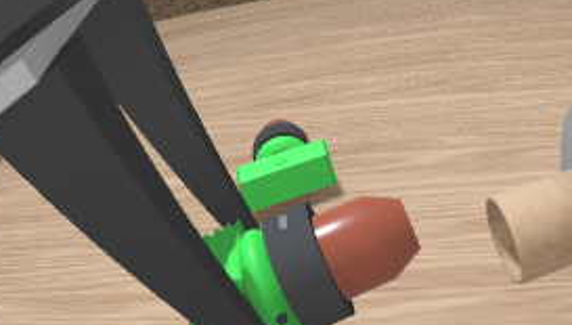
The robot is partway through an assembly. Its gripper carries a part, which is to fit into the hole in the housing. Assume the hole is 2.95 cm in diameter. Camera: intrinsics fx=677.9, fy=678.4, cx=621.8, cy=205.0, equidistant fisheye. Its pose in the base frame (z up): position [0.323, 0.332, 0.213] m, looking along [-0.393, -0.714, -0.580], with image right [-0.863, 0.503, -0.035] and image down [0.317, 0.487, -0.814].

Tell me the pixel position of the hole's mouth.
x=503, y=241
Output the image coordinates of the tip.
x=410, y=223
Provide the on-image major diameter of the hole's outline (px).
86 px
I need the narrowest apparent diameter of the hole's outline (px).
19 px
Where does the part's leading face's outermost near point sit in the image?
x=410, y=222
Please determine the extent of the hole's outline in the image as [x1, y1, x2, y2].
[486, 200, 521, 281]
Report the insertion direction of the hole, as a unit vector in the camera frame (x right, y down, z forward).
[0.86, -0.32, 0.39]
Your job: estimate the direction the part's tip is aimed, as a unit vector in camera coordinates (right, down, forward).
[0.87, -0.39, 0.32]
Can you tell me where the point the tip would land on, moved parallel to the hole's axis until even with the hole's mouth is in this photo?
x=493, y=195
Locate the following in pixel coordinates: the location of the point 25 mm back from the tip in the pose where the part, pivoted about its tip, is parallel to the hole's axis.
x=337, y=249
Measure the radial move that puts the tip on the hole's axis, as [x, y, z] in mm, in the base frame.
[0.0, 2.8, -17.5]
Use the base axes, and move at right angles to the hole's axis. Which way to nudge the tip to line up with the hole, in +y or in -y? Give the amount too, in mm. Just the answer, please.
+y, 2.8 mm
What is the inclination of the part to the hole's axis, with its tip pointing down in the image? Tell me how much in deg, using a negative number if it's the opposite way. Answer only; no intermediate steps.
-4
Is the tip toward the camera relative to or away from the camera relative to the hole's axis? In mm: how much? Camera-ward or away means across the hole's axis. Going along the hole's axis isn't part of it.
Hard to tell from this view: somewhere between 14.0 mm toward and 0.0 mm. A closer look or another angle would help.
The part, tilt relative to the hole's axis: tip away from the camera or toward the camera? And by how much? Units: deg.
toward, 4 degrees
